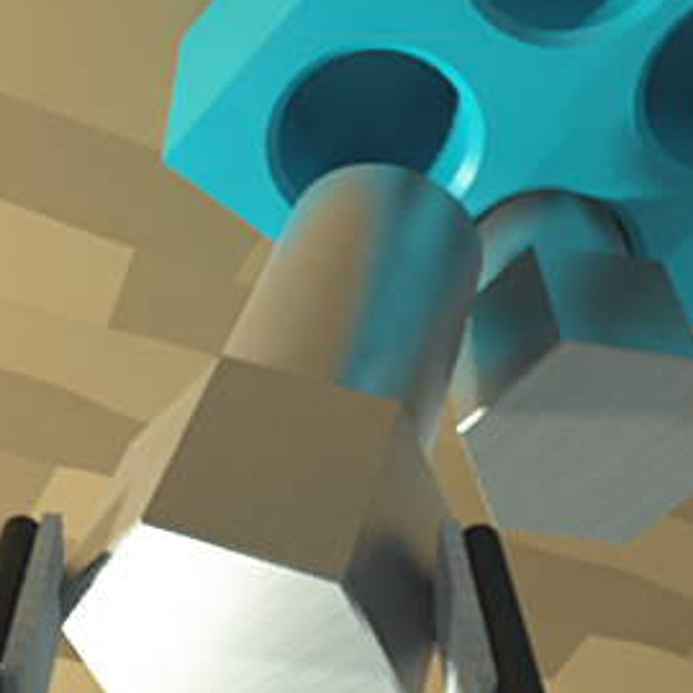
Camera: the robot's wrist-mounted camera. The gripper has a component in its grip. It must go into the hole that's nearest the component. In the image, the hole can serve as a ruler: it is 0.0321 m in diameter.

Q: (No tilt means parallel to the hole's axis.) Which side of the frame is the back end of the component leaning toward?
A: Left

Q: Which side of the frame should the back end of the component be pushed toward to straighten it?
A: Right

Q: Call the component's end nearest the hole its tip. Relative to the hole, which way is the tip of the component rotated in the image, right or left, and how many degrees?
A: Right, 16 degrees

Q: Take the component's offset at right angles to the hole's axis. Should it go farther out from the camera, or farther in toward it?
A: Farther in toward the camera, 2.4 mm.

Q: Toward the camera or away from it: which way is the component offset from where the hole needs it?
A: Away
